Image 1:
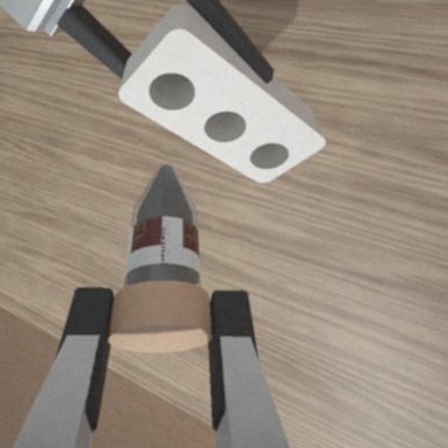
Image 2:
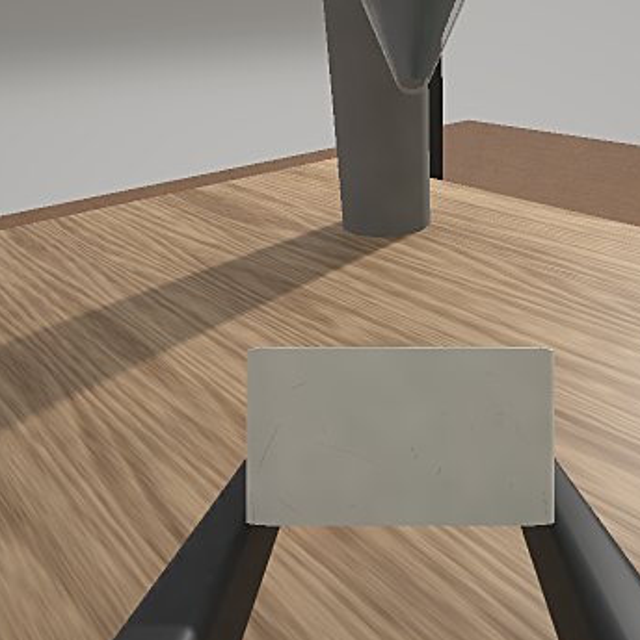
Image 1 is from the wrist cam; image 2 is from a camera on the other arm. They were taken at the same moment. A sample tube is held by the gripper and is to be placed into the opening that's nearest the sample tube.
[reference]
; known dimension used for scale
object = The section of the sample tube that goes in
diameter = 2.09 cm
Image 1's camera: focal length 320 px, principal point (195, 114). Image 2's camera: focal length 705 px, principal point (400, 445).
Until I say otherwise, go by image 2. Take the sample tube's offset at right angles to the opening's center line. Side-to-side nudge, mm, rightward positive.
2 mm

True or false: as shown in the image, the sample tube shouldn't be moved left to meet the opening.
True

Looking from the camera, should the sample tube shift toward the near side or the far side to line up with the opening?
Far side

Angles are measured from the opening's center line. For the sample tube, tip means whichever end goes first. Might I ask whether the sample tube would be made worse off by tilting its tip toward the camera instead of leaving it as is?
Yes

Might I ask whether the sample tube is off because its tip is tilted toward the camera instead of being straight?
Yes
